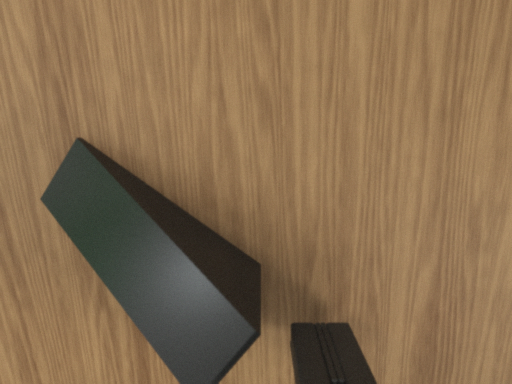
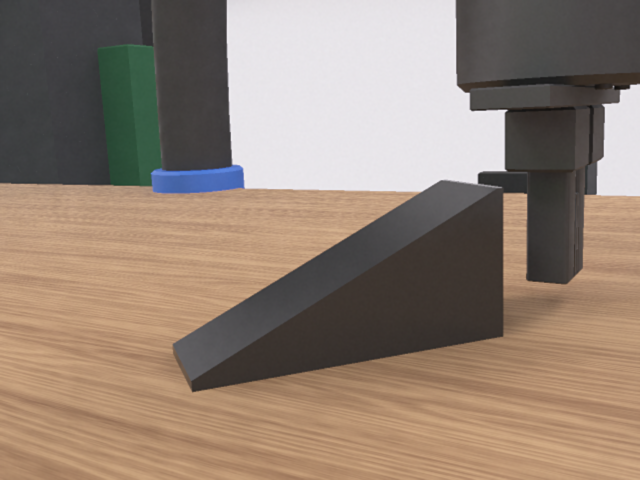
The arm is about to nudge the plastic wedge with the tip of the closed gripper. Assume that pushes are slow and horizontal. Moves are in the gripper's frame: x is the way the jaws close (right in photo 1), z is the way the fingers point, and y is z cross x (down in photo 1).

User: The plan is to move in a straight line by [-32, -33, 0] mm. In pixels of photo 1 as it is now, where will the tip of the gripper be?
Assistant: [243, 266]

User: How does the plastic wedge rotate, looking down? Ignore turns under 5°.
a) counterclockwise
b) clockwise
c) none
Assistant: a

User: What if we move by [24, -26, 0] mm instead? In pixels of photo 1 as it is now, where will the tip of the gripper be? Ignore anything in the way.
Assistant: [379, 281]

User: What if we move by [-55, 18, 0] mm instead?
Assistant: [195, 370]

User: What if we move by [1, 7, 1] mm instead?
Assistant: [320, 348]

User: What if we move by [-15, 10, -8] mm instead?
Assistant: [287, 369]
